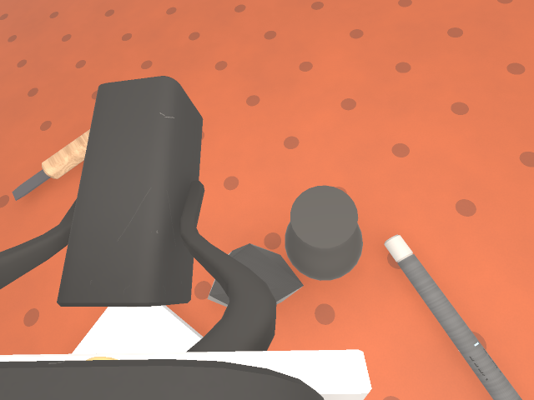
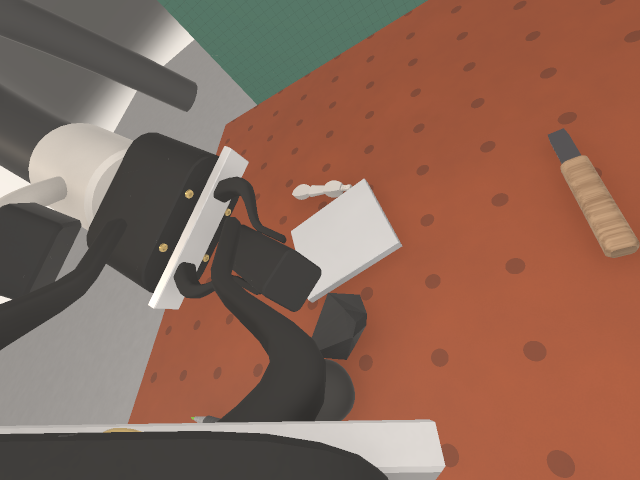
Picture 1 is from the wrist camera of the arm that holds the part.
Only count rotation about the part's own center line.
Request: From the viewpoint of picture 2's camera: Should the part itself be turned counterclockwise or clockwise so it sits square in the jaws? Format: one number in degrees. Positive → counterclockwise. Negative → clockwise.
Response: 9
